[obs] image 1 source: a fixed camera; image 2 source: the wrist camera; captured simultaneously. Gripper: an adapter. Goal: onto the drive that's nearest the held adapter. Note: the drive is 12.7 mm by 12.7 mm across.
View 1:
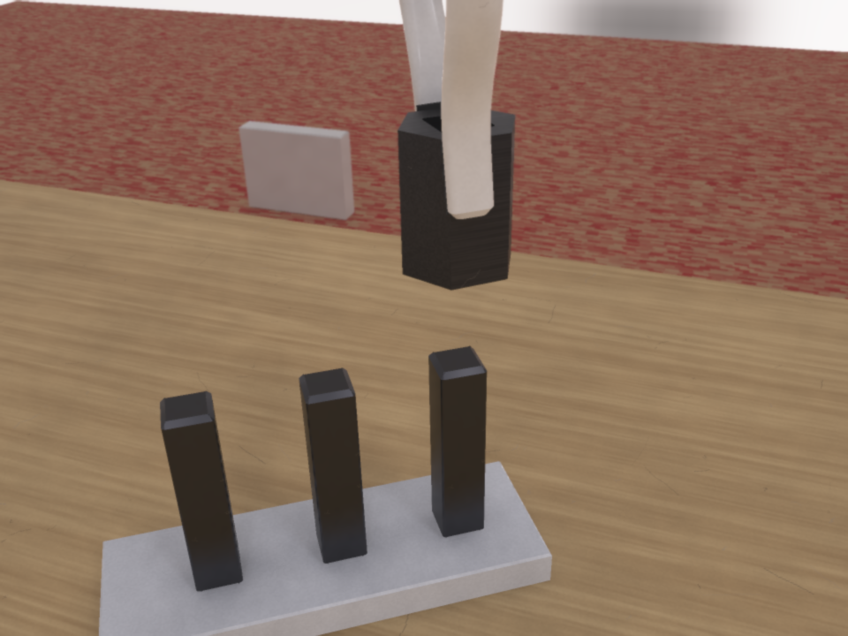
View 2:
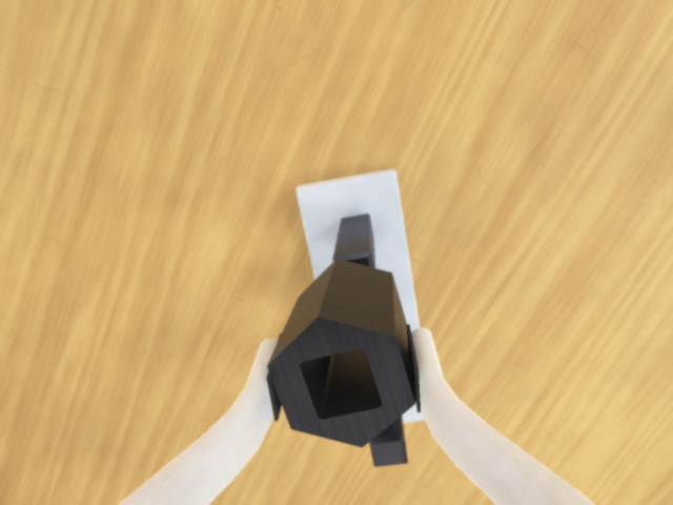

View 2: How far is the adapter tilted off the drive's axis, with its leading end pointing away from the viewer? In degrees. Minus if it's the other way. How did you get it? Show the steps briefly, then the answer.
If it were straight, the adapter would be seen about 24° from end-on
It's seen about 24° from end-on
Its rear end leans 24 - 24 = 0°
Final answer: 0

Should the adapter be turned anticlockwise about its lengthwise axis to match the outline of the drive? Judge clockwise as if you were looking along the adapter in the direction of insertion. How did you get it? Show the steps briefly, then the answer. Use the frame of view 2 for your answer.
Across its leading end, its midline runs from (307, 320) to (399, 297)
Matched to the drive, that would run from (305, 315) to (400, 302)
So it's rolled about 6° anticlockwise
Final answer: No

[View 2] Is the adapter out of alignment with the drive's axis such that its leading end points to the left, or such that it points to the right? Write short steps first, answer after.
Leading end at (352, 309)
30 mm back along its center line: (343, 369)
If it were straight, that would be at (349, 370)
The difference has a component of 5.8 px to the left
At about 4.94 px/mm, that's 5.8 / 4.94 = 1.2 mm
Its rear end leans asin(1.2 / 30) = 2° that way, so its leading end points to the right
Final answer: Right

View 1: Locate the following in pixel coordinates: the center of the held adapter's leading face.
(457, 264)

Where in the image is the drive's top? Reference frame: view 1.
(457, 358)

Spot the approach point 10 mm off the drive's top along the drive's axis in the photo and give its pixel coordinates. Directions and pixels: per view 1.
(457, 326)

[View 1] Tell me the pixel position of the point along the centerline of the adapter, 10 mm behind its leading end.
(457, 227)

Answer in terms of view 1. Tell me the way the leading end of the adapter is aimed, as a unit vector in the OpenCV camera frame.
[0.02, 0.88, 0.48]

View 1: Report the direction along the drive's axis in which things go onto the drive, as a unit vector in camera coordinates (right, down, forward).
[0.02, 0.86, 0.51]

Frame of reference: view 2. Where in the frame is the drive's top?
(354, 274)

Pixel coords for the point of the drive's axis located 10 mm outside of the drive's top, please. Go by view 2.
(354, 285)

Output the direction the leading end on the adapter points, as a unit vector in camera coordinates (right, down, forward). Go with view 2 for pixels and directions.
[0.10, -0.29, 0.95]

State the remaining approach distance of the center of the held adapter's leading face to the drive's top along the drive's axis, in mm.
27.8 mm

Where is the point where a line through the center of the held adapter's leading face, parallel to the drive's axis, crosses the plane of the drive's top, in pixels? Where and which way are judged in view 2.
(354, 273)

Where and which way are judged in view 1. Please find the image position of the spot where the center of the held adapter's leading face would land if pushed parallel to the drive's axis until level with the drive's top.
(457, 358)
